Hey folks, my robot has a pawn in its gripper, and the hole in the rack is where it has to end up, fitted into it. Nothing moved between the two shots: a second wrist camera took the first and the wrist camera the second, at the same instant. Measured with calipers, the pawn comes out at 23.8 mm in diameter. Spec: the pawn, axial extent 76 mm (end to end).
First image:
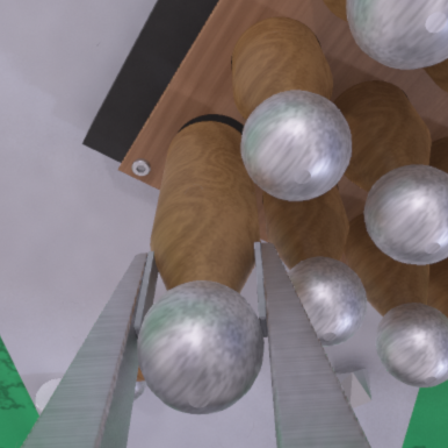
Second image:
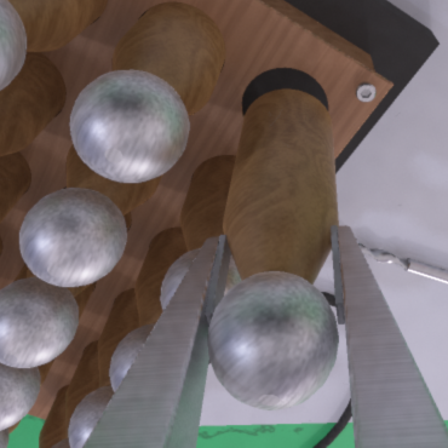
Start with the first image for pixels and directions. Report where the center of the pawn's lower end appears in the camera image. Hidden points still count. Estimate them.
(209, 159)
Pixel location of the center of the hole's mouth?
(213, 150)
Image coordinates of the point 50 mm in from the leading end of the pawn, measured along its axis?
(204, 283)
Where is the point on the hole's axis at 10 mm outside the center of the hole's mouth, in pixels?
(213, 169)
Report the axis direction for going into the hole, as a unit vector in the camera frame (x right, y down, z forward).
[-0.01, -0.57, 0.82]
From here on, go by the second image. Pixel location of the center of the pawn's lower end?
(287, 128)
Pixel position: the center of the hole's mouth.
(284, 108)
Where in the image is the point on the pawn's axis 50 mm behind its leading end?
(278, 269)
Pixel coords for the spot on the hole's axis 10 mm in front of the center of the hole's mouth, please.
(283, 125)
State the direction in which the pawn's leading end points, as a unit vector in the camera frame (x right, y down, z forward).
[0.01, -0.58, 0.81]
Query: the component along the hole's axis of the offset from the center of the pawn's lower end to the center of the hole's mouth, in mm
7.7 mm
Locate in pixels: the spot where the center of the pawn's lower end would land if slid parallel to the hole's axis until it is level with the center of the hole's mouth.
(288, 114)
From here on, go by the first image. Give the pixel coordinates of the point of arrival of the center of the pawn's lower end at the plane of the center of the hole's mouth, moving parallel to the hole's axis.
(210, 145)
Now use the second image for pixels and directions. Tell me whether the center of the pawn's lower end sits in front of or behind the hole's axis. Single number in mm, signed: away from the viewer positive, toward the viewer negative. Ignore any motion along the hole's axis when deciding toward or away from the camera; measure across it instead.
1.8
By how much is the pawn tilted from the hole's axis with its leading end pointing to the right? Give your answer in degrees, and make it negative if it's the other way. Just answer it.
0.0
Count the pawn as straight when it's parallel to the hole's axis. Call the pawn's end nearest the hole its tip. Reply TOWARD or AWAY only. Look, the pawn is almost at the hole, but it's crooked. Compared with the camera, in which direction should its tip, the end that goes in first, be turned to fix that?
AWAY
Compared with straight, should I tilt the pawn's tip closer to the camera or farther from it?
Farther from the camera.
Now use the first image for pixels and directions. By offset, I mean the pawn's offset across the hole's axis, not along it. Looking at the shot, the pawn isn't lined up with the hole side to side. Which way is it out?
Left
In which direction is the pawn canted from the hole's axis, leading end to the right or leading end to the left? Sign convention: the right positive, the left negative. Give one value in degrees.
-0.1
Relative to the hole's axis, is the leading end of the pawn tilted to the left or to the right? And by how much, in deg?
left, 0.1°
